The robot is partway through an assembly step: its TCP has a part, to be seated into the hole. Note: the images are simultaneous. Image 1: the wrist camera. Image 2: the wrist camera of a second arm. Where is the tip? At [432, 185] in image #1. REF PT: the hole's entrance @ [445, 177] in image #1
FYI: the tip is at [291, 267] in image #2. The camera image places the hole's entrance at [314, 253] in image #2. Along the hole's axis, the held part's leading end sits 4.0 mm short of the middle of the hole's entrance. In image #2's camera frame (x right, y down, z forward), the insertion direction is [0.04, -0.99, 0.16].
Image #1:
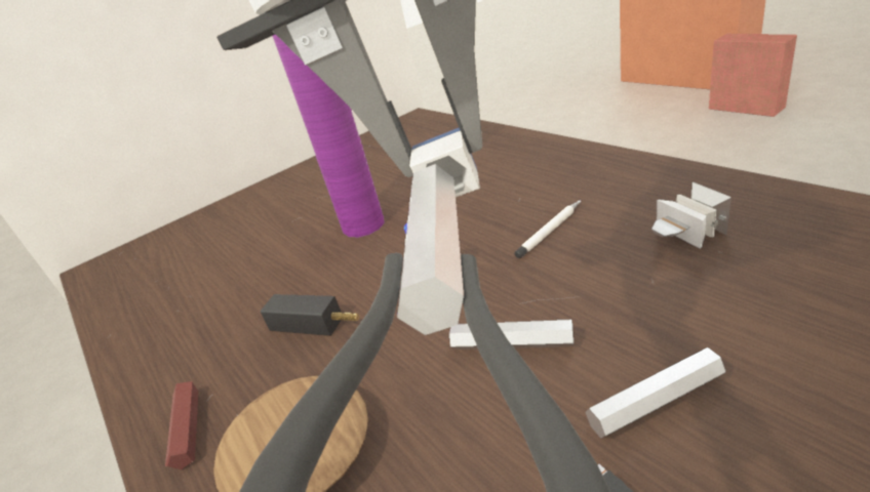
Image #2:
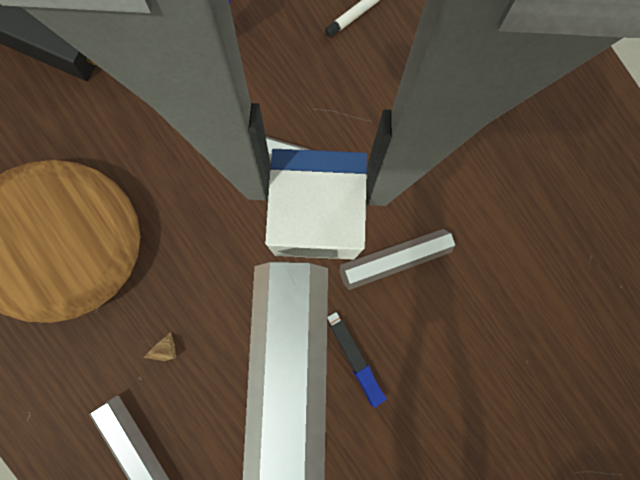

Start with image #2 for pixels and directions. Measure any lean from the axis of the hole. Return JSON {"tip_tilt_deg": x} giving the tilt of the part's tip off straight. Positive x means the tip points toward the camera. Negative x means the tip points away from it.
{"tip_tilt_deg": -2}

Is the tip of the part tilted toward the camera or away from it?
away

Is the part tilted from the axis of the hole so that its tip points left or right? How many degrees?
1 deg left

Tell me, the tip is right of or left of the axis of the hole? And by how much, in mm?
5.8 mm left

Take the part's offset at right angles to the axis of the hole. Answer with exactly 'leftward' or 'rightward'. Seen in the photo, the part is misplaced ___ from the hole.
leftward

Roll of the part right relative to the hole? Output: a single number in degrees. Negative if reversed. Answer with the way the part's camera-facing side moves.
1

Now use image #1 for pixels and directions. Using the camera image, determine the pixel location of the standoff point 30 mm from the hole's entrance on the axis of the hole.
[446, 209]

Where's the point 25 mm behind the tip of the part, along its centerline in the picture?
[431, 211]

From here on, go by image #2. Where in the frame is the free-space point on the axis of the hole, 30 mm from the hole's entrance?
[309, 373]

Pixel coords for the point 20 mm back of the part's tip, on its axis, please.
[288, 347]

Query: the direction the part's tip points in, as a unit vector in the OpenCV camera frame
[0.02, -0.98, 0.20]

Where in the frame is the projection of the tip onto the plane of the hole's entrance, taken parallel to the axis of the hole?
[292, 252]

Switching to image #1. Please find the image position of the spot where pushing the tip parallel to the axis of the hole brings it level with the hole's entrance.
[432, 181]
